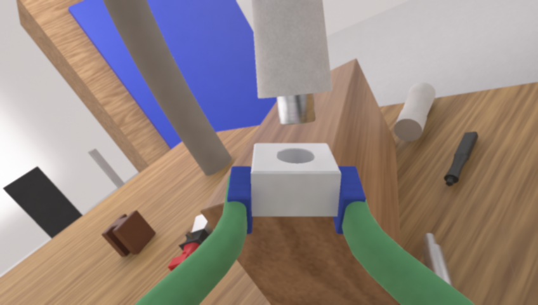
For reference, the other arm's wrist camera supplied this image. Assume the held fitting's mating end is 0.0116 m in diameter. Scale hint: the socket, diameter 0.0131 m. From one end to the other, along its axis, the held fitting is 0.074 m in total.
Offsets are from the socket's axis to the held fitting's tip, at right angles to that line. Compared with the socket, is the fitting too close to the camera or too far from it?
Too close
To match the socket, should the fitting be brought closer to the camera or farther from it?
Farther
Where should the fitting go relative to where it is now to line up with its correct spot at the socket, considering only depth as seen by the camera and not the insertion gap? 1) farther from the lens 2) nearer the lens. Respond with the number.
1
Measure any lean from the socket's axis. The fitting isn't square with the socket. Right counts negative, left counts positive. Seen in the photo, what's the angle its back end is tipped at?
7°
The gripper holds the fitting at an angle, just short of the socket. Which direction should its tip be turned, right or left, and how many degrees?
Left, 7 degrees
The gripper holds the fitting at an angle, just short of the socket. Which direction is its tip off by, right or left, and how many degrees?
Right, 7 degrees
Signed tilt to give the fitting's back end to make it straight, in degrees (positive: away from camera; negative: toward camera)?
-11°
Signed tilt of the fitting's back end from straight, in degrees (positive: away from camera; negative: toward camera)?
+11°
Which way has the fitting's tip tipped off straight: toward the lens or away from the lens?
Toward the lens, by 11°.
